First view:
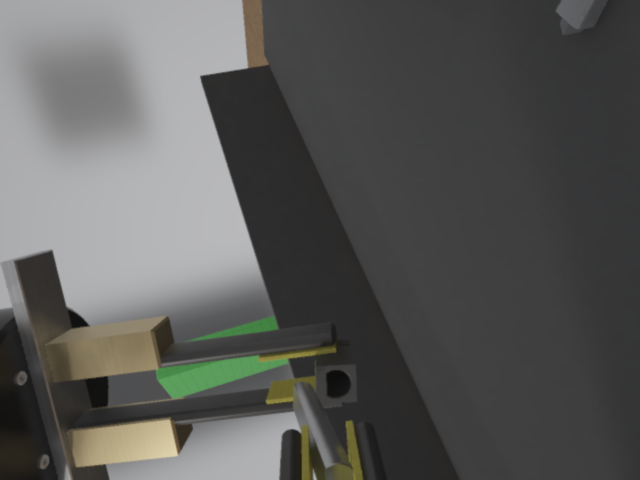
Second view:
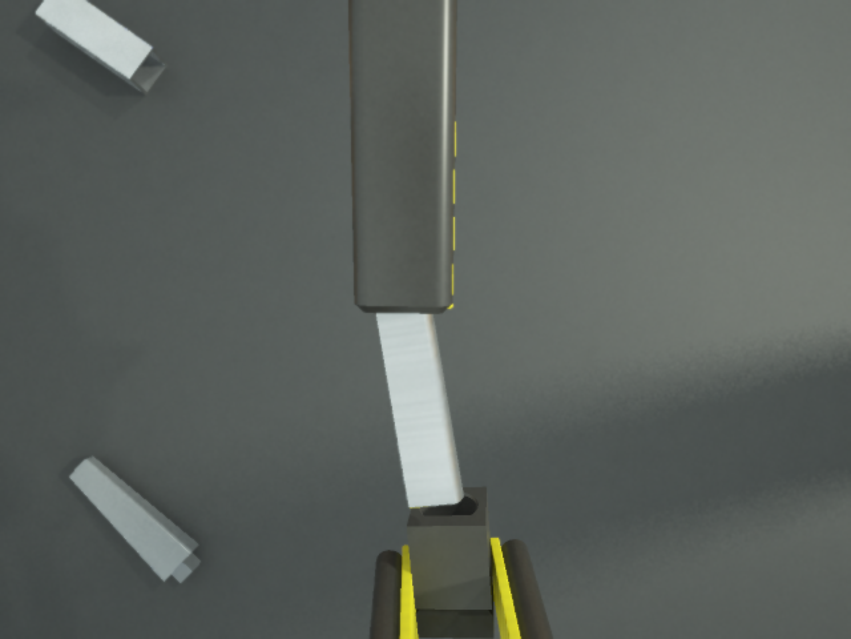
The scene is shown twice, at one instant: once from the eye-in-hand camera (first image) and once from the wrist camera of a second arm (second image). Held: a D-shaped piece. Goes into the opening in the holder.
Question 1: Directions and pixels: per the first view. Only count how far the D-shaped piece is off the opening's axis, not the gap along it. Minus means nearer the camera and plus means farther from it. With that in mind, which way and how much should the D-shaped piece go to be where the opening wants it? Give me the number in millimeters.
+1.2 mm
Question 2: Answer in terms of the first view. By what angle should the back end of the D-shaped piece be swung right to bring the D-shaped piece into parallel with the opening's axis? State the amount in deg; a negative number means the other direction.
-9.4
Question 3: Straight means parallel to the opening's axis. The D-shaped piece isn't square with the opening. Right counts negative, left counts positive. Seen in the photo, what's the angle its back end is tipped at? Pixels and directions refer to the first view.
-9.4°
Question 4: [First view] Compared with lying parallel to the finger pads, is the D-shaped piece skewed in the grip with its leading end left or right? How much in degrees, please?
left, 9.7 deg
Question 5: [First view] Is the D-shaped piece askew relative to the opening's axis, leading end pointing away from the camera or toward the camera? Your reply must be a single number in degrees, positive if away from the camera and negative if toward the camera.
5.6
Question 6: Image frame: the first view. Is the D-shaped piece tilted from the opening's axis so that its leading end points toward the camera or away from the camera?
away
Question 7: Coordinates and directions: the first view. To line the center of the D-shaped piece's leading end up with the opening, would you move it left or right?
right
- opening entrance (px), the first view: [336, 384]
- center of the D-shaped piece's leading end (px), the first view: [301, 395]
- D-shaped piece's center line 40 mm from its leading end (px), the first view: [326, 458]
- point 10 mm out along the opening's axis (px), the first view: [338, 398]
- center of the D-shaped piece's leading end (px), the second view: [435, 501]
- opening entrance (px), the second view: [448, 505]
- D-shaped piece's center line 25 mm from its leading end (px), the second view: [410, 353]
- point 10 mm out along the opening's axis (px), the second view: [444, 456]
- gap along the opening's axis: 7.8 mm
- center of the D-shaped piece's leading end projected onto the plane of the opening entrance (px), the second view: [439, 543]
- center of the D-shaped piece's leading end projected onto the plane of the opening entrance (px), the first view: [301, 384]
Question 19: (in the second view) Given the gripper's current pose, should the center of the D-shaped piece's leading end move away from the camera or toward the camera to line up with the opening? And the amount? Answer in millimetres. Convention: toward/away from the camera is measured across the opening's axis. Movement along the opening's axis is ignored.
away, 12.2 mm
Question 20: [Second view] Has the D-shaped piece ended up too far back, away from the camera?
No
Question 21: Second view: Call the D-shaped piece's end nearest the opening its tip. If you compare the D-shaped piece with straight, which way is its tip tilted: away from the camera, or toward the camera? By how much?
Toward the camera, 9.8 degrees
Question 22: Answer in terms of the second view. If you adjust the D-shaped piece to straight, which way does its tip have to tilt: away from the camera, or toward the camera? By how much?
Away from the camera, 9.8 degrees
